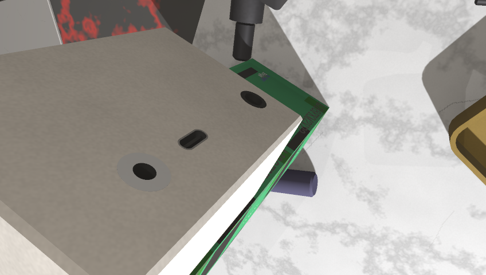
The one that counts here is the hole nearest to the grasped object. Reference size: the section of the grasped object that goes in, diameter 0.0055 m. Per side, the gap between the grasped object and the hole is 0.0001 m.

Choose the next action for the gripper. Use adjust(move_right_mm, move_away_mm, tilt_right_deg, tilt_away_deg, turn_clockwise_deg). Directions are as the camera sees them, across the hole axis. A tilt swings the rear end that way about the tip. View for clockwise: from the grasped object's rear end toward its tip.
adjust(8.4, -5.5, 19, -6, 0)
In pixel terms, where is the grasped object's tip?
(241, 59)
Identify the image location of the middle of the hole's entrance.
(253, 99)
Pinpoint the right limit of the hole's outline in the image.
(262, 103)
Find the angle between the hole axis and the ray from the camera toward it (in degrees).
65°
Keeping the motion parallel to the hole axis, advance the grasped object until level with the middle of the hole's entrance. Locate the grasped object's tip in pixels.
(231, 79)
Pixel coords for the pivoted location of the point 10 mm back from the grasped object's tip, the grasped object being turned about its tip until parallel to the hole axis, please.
(256, 28)
